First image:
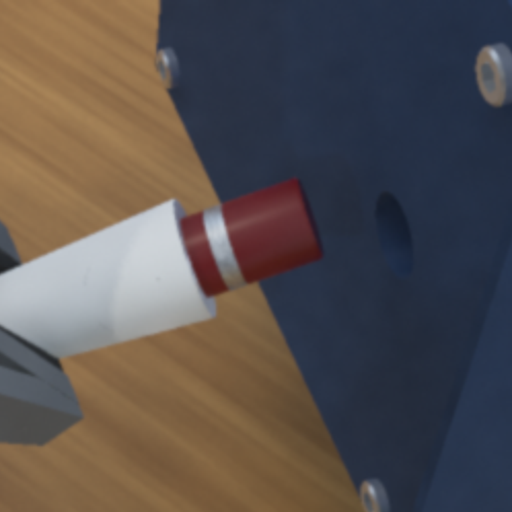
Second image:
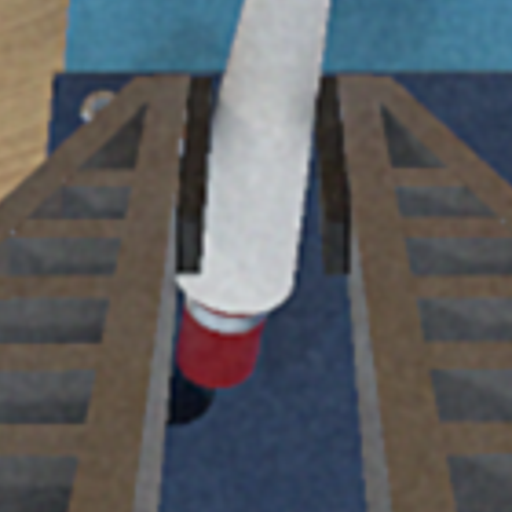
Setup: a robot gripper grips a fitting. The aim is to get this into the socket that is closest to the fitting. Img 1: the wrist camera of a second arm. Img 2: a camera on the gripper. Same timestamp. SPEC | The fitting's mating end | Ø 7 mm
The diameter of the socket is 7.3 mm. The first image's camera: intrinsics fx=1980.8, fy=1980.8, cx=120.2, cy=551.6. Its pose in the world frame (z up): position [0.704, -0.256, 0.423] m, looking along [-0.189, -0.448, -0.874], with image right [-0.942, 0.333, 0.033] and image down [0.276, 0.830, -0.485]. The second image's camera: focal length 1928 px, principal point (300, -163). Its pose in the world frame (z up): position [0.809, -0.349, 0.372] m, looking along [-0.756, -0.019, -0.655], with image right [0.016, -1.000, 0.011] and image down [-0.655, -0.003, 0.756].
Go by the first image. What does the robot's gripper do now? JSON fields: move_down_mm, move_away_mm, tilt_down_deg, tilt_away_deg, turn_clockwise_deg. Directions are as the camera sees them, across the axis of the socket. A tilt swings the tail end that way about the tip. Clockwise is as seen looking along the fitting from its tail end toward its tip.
{"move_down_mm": 3.1, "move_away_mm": -1.9, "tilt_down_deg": -4, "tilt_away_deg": -23, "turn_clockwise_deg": 0}
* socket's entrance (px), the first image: (394, 235)
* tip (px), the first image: (311, 217)
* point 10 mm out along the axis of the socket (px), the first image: (280, 266)
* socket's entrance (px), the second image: (176, 387)
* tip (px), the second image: (214, 360)
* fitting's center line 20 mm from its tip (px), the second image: (251, 179)
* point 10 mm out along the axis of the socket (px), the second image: (172, 336)
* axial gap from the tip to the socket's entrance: 5.9 mm
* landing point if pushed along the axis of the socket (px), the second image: (216, 389)
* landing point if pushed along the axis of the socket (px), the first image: (377, 200)
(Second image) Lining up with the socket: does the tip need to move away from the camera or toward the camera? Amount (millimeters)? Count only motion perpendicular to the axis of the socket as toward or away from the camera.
0.5 mm away
